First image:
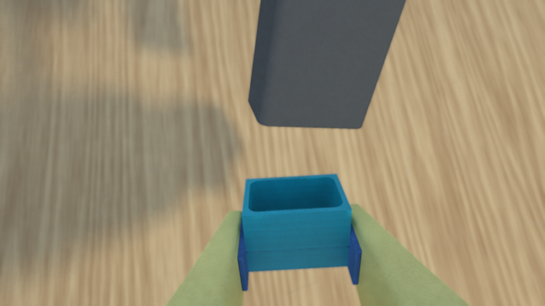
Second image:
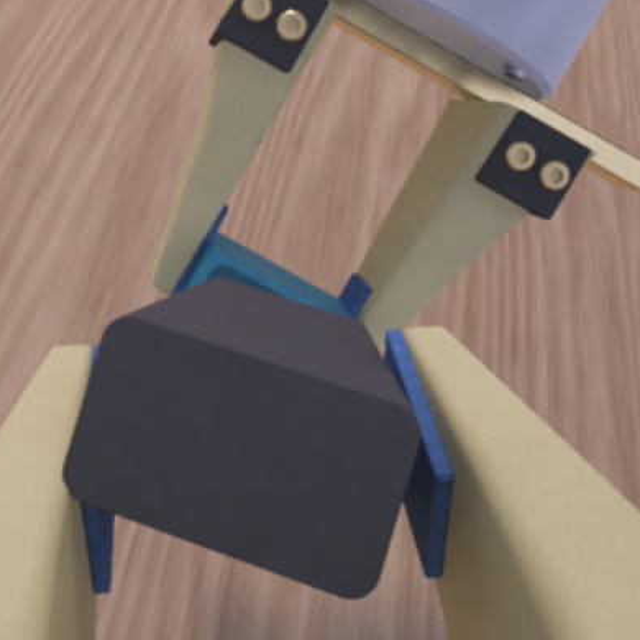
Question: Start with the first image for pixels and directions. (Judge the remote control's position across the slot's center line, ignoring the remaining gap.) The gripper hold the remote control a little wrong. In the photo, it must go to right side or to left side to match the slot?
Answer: Left side
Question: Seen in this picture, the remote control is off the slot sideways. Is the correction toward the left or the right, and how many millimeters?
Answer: Toward the left, 4 mm
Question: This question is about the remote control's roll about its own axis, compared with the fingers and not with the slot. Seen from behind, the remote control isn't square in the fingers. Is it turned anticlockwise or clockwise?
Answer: clockwise
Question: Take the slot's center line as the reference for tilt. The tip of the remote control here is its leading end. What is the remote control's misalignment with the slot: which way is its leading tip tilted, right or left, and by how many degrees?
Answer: Left, 13 degrees
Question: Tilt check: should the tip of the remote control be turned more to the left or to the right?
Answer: right
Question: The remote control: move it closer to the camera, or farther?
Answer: Farther
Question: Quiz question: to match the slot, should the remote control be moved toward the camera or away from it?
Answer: Away from it
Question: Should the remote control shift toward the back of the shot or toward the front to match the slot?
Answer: Toward the back
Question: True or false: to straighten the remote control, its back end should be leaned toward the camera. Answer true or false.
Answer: false
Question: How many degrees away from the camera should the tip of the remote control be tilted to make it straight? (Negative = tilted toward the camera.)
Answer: -4°
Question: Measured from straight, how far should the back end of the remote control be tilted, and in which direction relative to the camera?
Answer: 4°, away from the camera
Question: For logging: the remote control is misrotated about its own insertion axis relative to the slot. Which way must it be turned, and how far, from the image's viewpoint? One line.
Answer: clockwise 13 degrees
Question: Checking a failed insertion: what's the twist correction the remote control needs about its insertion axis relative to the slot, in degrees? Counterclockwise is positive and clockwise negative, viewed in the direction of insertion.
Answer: -13°
